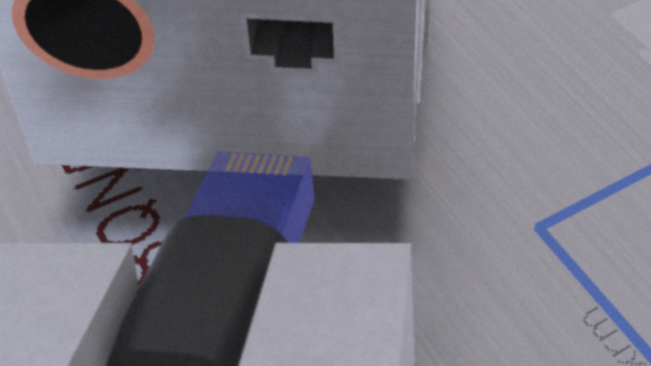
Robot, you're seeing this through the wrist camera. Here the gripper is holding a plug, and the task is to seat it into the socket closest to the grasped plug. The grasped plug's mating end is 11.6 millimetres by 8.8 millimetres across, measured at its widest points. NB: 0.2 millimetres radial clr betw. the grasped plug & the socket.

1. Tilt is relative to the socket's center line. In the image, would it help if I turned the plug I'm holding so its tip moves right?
No
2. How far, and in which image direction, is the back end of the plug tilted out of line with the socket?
8° to the left
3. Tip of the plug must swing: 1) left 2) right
1
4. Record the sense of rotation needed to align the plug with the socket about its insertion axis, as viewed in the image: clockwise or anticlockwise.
clockwise
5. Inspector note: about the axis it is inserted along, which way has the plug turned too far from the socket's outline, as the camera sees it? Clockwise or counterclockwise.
counterclockwise
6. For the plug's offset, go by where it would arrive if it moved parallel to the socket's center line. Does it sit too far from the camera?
Yes.
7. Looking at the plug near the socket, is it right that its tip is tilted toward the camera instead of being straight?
No
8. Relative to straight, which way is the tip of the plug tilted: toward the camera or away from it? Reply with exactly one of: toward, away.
away
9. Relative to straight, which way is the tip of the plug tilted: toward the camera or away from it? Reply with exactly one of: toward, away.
away
